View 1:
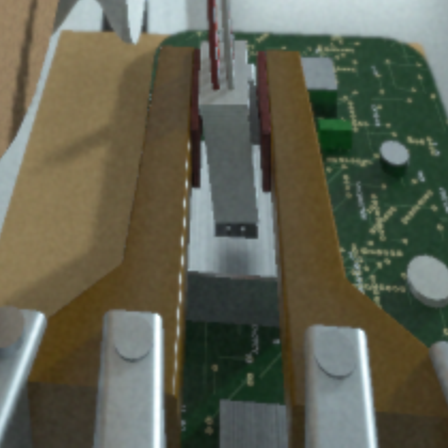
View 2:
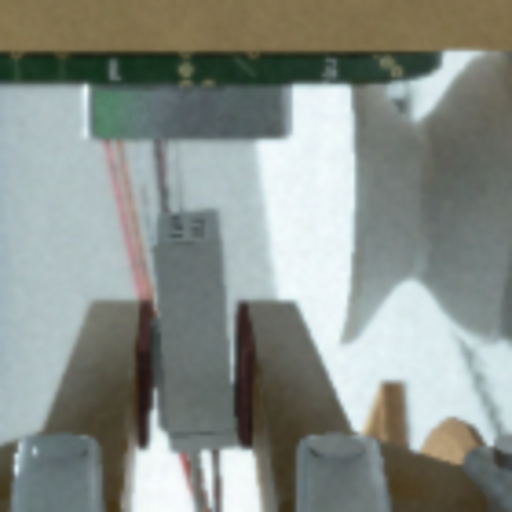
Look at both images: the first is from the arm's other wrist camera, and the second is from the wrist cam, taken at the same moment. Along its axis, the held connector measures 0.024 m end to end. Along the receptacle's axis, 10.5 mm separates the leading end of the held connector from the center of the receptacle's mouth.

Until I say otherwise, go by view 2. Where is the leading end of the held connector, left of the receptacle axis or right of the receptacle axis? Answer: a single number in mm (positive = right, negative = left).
-0.1

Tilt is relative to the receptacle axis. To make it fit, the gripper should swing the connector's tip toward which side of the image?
Right

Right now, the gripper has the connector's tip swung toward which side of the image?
Left

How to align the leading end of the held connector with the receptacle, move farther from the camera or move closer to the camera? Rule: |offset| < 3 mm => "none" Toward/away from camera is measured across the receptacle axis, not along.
Farther

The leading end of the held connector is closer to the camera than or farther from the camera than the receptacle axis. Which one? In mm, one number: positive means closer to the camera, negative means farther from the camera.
6.5
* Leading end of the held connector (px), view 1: [236, 189]
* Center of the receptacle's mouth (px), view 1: [235, 202]
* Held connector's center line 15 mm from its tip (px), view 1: [228, 117]
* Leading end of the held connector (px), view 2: [187, 225]
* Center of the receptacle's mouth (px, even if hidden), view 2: [188, 119]
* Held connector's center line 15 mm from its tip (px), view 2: [197, 351]
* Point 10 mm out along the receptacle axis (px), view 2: [187, 206]
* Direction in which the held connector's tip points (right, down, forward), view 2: [-0.08, -0.92, -0.37]
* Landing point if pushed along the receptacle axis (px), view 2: [187, 129]
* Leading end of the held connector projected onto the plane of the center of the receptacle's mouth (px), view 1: [236, 236]

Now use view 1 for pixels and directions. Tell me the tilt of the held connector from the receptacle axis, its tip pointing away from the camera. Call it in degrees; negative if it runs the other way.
-1.5
